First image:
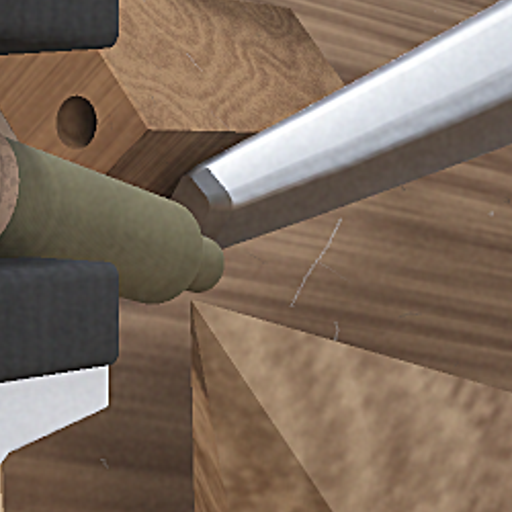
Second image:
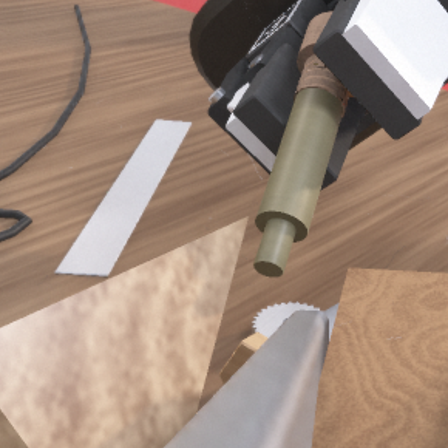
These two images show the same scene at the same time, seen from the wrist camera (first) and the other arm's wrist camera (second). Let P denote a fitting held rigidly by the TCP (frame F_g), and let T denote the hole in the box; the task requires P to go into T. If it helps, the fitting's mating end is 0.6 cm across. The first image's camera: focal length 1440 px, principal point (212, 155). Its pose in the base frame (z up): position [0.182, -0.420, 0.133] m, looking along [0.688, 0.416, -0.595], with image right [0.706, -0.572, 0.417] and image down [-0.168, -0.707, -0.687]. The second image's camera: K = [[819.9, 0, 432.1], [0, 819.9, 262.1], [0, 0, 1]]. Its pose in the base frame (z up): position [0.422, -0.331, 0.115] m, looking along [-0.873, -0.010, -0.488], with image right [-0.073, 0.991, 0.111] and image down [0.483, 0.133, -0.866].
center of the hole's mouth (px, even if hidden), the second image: (390, 298)
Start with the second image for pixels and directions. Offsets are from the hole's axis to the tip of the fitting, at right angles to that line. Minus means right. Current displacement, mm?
24.3 mm
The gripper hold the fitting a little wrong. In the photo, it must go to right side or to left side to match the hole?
Right side
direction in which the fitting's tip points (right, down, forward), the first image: [0.44, 0.21, 0.87]
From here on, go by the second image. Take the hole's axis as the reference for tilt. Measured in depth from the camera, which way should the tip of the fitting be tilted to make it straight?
Toward the camera
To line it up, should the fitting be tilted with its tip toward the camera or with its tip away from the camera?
Tilt it 15° with its tip toward the camera.
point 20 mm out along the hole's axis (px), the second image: (403, 232)
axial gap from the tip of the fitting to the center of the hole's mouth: 1.3 mm
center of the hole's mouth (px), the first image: (76, 122)
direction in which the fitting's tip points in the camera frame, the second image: [-0.15, 0.83, -0.53]
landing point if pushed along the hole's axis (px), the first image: (207, 264)
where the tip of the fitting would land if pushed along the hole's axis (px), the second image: (266, 273)
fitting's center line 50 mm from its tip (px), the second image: (325, 85)
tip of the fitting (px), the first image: (200, 265)
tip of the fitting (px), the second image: (268, 269)
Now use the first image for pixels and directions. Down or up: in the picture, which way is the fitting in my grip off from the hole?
down
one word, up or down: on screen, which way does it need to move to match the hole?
up
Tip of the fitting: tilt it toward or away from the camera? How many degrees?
Toward, 10°
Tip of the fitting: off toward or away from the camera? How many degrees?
Away, 10°
